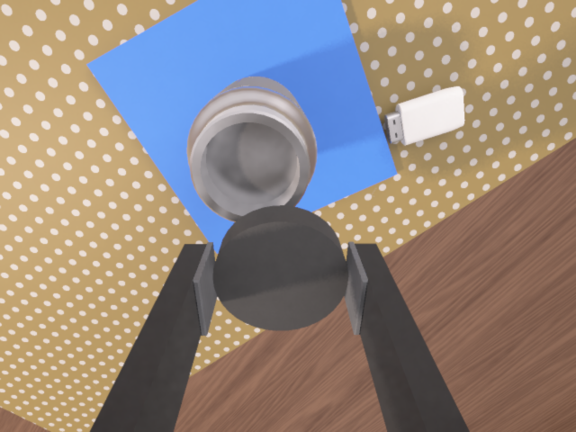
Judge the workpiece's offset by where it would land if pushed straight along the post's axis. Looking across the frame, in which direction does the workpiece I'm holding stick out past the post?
To the right.

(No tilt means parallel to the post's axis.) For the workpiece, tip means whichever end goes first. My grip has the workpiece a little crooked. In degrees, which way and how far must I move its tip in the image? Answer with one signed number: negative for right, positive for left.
2°

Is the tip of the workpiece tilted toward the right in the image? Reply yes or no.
yes

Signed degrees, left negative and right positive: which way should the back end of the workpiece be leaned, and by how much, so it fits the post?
+2°

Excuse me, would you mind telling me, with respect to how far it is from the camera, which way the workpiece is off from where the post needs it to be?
Too far from the camera

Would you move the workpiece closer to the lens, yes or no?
Yes
